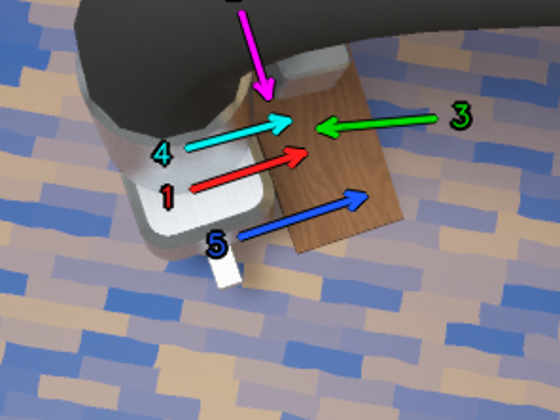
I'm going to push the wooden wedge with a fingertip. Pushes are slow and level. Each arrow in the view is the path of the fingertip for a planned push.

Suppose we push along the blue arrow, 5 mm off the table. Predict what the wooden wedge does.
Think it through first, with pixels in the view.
The push goes from (240, 236) to (363, 196).
In the view, it goes mostly right.
The center of mass is at (313, 127).
The push's line passes below the center of mass.
Pushing right, below the center of mass, turns it counterclockwise.
Answer: It slides, and turns counterclockwise by about 45° (seen from above).
